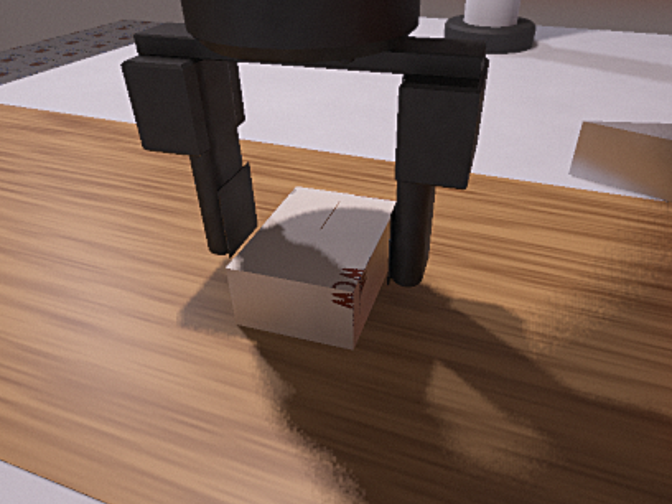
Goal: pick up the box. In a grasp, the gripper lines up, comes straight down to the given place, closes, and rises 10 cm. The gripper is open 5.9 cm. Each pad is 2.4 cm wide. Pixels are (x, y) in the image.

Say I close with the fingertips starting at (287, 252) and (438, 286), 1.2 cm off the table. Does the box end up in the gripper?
No
